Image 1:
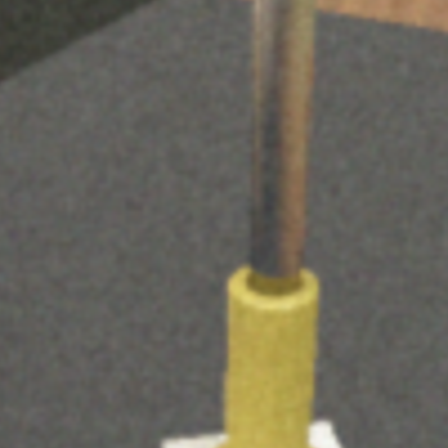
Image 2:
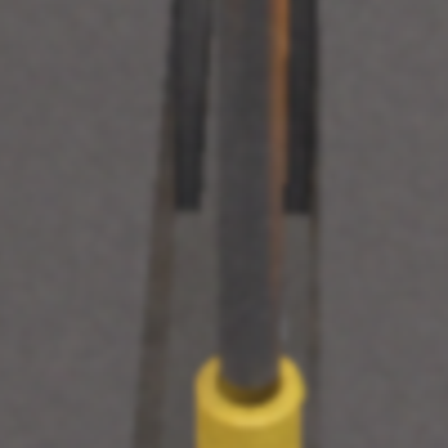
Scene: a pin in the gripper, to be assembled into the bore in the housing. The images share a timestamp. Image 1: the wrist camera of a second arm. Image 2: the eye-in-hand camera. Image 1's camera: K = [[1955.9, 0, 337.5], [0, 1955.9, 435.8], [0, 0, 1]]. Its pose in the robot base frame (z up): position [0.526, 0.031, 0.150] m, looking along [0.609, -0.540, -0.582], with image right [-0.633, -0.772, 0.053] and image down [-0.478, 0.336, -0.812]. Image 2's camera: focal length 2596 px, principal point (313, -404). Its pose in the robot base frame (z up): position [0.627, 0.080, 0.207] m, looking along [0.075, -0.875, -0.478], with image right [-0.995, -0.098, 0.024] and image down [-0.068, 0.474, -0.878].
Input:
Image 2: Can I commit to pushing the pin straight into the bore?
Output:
Yes. It's lined up and straight, so slide it straight in.
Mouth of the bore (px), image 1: (274, 281)
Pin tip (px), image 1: (276, 263)
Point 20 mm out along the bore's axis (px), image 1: (282, 74)
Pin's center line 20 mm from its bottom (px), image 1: (283, 52)
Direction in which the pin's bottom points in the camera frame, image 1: [-0.05, 0.81, 0.58]
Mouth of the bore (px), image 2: (249, 382)
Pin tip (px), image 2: (249, 363)
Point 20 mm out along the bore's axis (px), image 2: (252, 179)
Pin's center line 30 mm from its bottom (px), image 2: (252, 47)
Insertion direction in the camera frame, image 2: [-0.02, 0.88, 0.48]
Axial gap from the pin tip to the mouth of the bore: 1.9 mm
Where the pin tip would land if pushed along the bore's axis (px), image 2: (249, 381)
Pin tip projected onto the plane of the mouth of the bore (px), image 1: (275, 281)

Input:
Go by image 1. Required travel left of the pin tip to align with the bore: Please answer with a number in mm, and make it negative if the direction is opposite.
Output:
0.1
